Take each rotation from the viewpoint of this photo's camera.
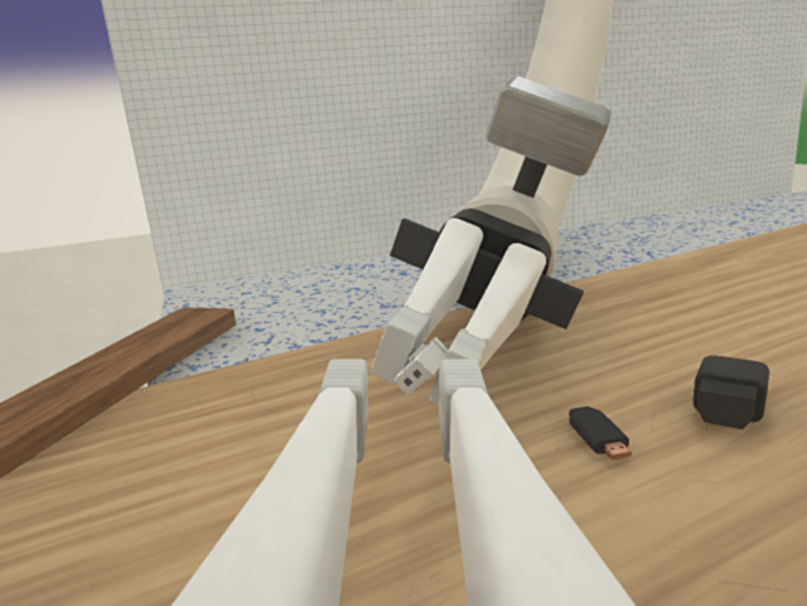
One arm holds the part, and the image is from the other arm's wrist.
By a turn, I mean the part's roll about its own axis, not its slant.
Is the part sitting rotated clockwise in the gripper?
yes
